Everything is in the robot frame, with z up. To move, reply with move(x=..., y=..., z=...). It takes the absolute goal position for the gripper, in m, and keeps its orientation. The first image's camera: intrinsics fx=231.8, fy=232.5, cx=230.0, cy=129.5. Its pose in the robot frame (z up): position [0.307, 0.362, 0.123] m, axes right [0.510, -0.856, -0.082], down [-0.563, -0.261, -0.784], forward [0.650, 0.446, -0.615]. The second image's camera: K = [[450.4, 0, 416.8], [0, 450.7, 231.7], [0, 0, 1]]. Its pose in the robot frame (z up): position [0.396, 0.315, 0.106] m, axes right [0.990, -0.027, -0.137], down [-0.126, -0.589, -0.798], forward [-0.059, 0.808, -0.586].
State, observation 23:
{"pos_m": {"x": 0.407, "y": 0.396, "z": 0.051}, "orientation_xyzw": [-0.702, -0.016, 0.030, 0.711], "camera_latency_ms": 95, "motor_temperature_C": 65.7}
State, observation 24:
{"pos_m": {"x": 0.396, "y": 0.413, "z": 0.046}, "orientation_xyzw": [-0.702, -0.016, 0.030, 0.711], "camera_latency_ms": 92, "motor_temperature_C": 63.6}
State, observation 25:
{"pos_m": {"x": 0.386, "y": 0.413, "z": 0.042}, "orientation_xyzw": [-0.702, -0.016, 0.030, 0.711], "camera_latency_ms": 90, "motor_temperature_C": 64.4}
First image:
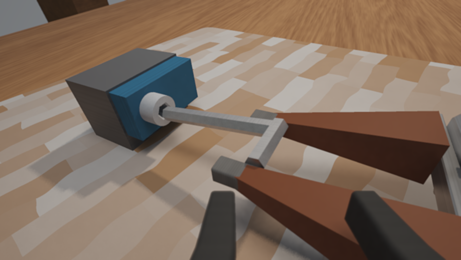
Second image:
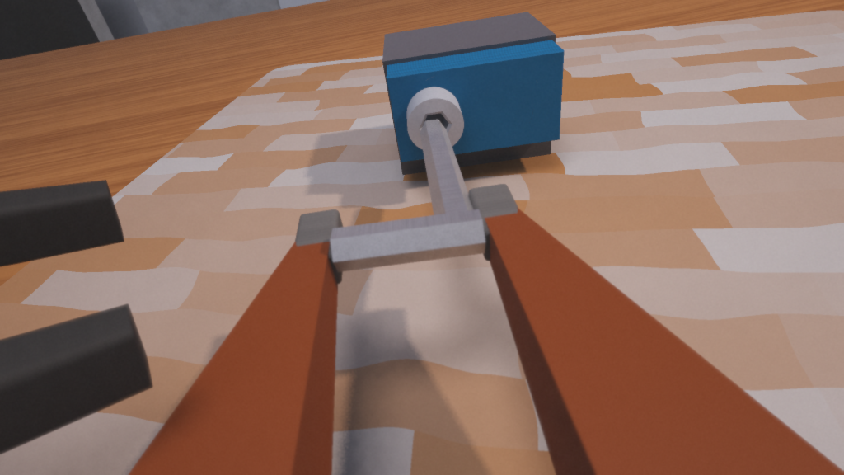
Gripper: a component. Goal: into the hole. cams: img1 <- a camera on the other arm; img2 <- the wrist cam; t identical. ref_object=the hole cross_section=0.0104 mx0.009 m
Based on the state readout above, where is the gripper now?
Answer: {"x": 0.386, "y": 0.413, "z": 0.042}
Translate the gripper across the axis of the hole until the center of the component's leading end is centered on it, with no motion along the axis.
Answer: move(x=0.387, y=0.413, z=0.042)
